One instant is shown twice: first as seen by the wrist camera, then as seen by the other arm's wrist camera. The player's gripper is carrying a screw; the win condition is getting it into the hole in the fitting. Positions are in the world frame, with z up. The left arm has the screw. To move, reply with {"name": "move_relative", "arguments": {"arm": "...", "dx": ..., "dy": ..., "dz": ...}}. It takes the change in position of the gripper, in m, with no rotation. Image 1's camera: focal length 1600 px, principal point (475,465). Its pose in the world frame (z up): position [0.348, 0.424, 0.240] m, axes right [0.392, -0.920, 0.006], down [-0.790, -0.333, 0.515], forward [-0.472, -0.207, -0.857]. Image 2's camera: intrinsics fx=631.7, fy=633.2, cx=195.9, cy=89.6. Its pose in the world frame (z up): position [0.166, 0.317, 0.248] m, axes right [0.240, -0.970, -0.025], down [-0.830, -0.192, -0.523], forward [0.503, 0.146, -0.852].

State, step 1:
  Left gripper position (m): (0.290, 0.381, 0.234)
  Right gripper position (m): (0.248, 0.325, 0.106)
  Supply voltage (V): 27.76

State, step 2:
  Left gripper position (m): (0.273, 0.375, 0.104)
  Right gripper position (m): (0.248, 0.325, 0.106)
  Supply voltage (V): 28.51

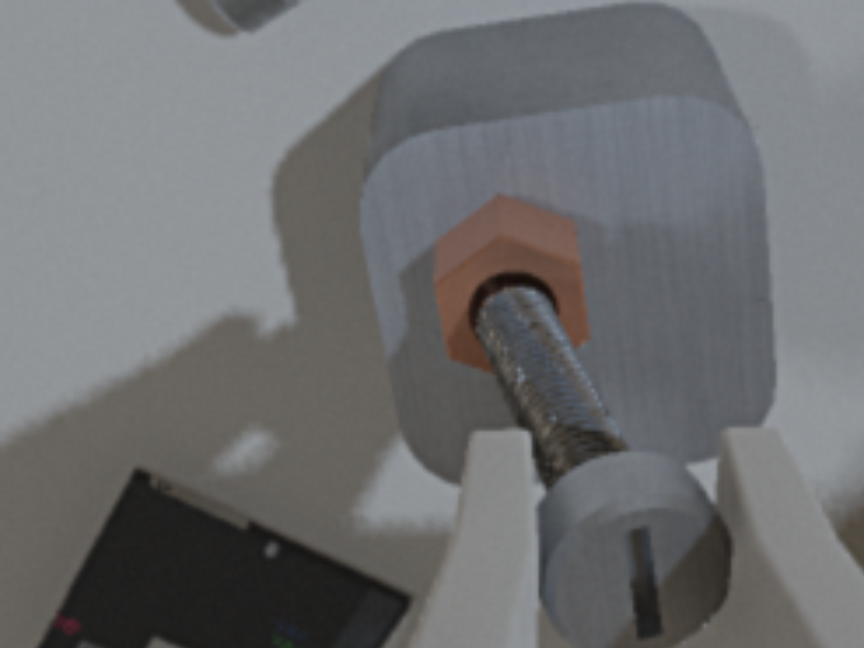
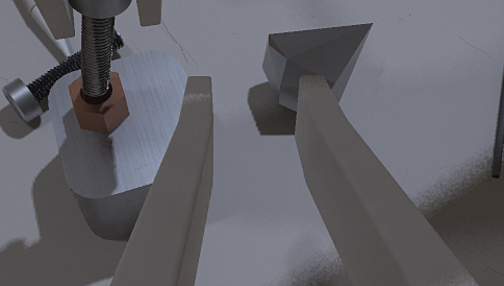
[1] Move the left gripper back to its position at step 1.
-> {"name": "move_relative", "arguments": {"arm": "left", "dx": 0.017, "dy": 0.006, "dz": 0.130}}
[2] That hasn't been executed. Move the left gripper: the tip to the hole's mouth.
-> {"name": "move_relative", "arguments": {"arm": "left", "dx": 0.000, "dy": 0.000, "dz": -0.003}}
